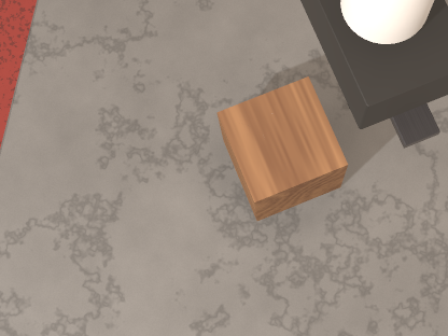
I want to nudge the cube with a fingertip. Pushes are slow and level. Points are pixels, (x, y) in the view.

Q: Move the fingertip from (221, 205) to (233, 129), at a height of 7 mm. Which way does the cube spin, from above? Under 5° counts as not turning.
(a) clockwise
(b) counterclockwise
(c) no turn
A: a

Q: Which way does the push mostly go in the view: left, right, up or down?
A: up
